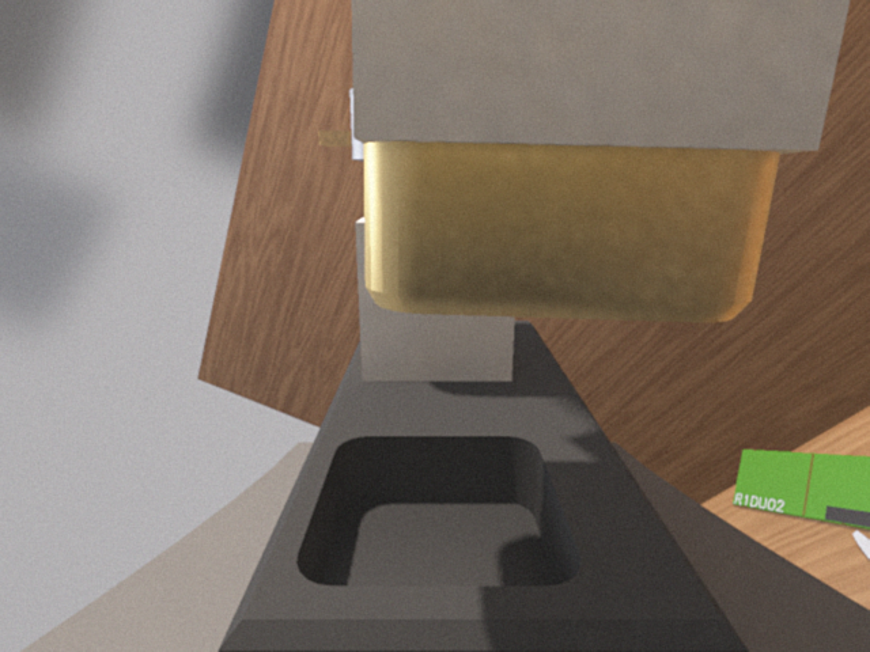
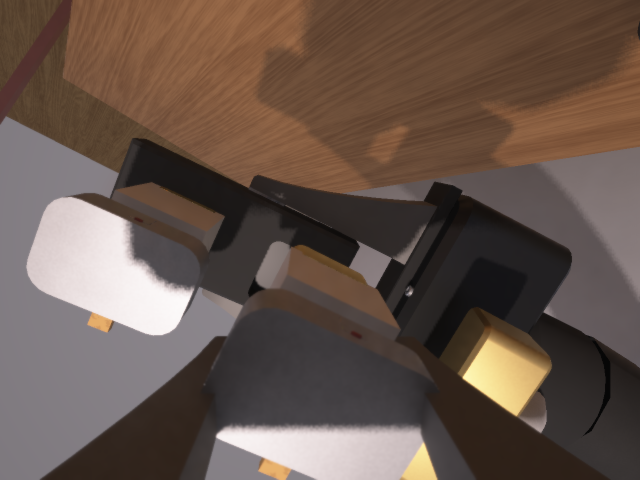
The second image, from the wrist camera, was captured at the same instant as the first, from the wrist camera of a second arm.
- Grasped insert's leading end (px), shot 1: (530, 283)
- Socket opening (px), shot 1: (438, 494)
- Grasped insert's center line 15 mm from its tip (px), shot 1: (542, 128)
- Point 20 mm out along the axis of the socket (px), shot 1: (438, 350)
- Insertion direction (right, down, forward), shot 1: [0.00, 0.96, 0.28]
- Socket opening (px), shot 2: (290, 282)
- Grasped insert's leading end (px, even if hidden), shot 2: (313, 294)
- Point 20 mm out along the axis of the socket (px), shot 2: (288, 299)
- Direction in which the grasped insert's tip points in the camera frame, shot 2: [-0.04, -0.20, 0.98]
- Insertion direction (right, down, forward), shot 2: [-0.05, -0.23, 0.97]
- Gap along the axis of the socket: 29 mm
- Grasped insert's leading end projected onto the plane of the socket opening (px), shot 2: (311, 269)
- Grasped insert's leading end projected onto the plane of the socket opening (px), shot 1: (517, 524)

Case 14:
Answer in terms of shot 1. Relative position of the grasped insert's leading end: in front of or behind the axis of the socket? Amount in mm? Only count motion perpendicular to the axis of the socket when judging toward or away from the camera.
5 mm in front

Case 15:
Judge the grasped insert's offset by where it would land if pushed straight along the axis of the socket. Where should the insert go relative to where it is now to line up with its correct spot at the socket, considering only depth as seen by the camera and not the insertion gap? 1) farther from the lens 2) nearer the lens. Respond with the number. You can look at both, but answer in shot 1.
1

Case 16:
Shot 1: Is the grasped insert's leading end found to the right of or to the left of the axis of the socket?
Right

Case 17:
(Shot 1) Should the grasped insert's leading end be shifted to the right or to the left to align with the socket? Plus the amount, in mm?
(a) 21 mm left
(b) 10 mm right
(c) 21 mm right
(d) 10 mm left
d

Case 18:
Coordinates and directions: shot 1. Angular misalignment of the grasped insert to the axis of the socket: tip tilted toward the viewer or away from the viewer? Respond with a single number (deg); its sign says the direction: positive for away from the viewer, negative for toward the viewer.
-1

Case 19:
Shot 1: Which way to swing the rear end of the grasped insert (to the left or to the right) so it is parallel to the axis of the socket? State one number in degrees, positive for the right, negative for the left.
-1

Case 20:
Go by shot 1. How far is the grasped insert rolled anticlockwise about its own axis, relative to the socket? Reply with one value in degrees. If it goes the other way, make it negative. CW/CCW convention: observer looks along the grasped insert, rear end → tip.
-1

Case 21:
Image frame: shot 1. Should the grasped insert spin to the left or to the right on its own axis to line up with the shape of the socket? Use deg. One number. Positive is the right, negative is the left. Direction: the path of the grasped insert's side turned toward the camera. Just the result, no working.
1

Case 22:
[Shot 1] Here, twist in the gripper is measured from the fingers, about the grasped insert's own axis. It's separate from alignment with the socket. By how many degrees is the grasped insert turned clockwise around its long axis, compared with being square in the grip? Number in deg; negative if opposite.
26
